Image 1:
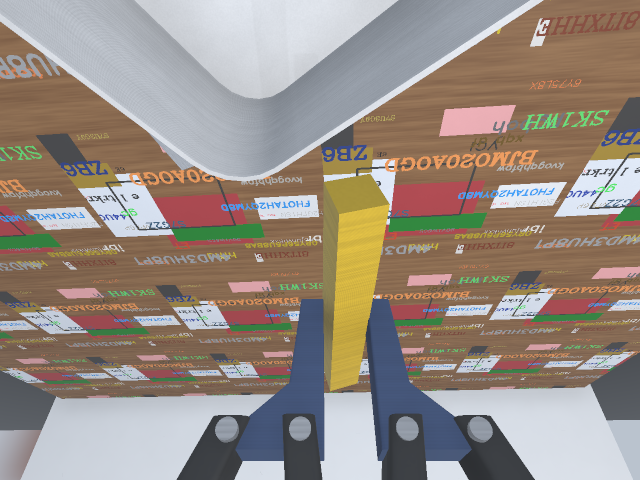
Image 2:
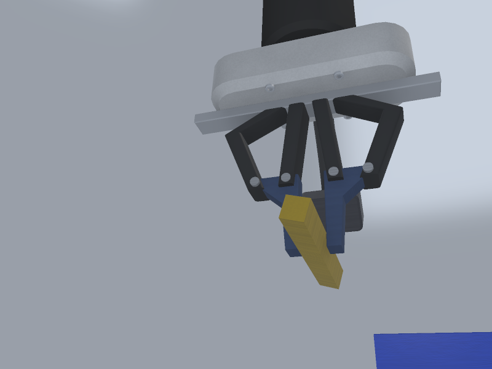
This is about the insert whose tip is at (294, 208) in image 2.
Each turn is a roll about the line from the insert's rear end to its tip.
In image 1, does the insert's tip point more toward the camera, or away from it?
away
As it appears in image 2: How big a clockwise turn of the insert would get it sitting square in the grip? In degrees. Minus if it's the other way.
-16
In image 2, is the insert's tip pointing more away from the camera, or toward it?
toward
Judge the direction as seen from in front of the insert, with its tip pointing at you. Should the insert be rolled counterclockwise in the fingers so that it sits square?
yes
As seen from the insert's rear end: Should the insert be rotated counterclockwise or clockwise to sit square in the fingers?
clockwise
